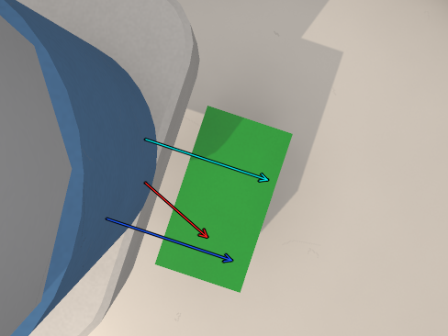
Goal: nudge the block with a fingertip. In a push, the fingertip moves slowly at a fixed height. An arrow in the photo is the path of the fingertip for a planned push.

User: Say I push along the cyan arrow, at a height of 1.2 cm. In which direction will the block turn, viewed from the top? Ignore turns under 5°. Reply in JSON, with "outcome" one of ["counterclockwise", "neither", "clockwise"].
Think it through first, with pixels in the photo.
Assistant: The push goes from (145, 139) to (267, 179).
In the photo, it goes mostly right.
The center of mass is at (223, 190).
The push's line passes above the center of mass.
Pushing right, above the center of mass, turns it clockwise.
Answer: {"outcome": "clockwise"}
